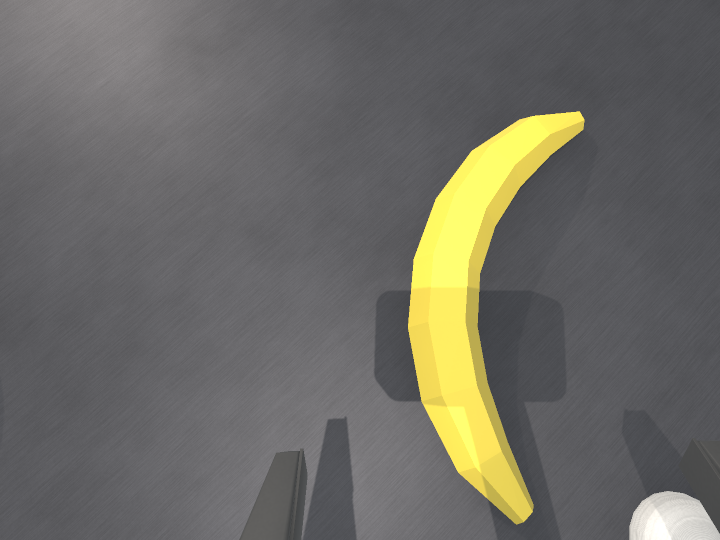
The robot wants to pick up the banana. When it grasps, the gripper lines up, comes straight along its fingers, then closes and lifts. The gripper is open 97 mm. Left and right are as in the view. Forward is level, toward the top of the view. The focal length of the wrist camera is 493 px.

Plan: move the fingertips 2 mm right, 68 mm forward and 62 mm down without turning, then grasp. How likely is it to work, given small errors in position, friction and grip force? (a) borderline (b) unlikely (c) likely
c

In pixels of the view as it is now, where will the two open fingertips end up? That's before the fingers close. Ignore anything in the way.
[335, 275] and [568, 267]

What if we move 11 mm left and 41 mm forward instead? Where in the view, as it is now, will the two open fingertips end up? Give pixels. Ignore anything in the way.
[273, 307] and [618, 295]

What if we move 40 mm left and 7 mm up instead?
[141, 463] and [534, 453]

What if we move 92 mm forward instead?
[314, 147] and [628, 134]
